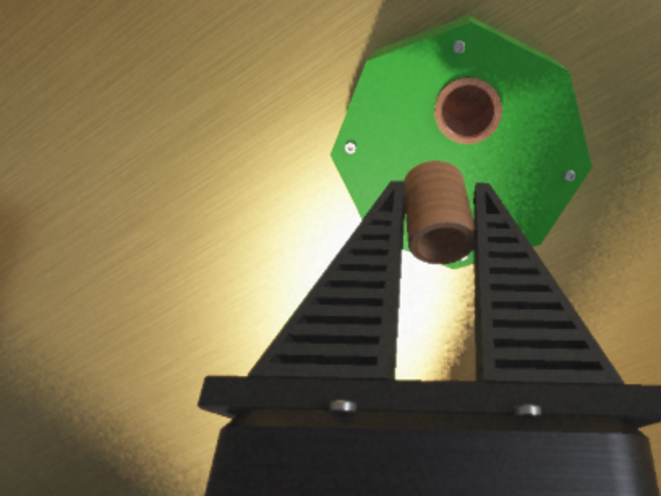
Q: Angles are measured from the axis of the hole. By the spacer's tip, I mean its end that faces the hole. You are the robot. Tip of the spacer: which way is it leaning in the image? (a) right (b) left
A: b
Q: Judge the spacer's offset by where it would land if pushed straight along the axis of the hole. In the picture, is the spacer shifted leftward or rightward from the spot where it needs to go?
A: It's shifted leftward.
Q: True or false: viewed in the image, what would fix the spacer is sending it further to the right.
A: True
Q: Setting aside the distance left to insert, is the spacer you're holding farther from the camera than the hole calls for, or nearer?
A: Farther
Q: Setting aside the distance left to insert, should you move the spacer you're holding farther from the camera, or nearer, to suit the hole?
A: Nearer
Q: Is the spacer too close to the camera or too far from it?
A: Too far
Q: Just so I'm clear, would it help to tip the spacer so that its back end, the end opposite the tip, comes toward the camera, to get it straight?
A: Yes
